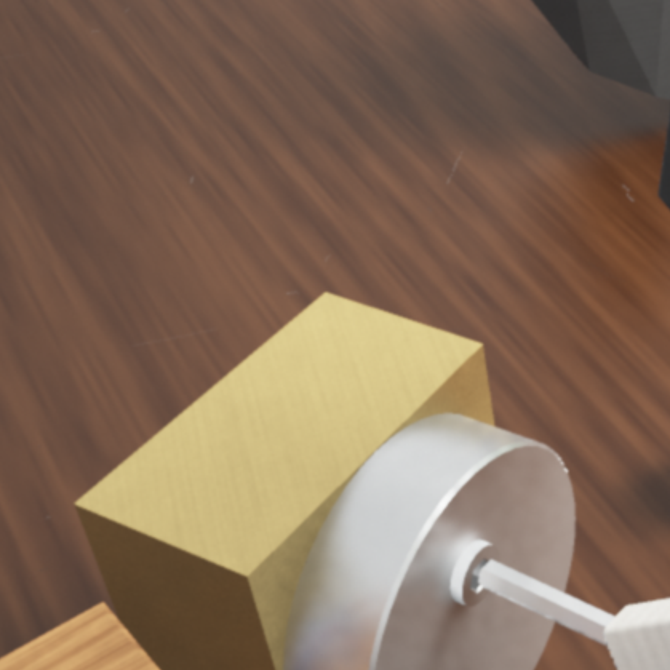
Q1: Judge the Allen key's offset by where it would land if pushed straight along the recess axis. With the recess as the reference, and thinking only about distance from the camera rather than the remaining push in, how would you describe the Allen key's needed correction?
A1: Further from the camera
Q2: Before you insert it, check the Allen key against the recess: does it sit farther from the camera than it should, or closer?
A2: Closer
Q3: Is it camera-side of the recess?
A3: Yes.
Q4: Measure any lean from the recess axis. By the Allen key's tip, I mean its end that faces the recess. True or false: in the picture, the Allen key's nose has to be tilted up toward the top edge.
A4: False
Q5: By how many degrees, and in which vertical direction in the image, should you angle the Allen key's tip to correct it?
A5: 3.2° down
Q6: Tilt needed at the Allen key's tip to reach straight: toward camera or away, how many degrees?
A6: Toward, 2.3°
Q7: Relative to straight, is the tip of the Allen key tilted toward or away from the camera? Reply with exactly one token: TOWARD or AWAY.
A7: AWAY
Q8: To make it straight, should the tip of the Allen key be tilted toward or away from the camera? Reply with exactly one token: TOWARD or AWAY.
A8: TOWARD
